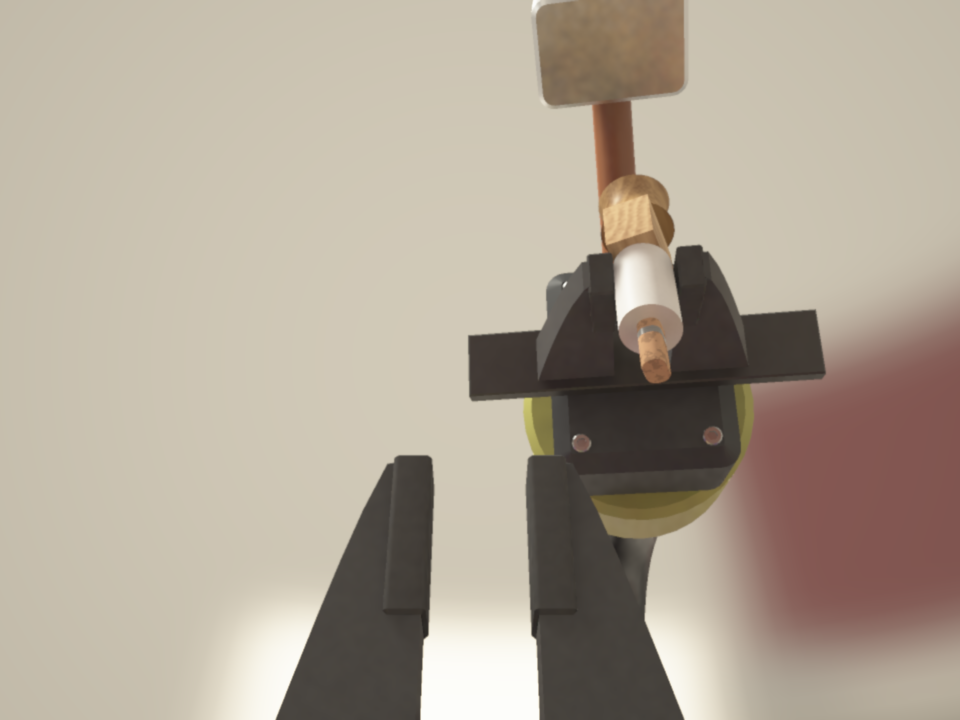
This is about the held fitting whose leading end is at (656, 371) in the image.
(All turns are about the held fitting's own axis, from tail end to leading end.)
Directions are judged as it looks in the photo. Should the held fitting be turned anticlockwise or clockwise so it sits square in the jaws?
clockwise
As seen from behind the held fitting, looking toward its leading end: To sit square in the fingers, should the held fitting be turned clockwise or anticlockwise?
anticlockwise
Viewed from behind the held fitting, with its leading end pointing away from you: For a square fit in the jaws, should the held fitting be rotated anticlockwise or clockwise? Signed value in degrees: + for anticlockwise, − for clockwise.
17
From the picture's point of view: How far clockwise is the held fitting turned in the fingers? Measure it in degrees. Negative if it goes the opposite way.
-17
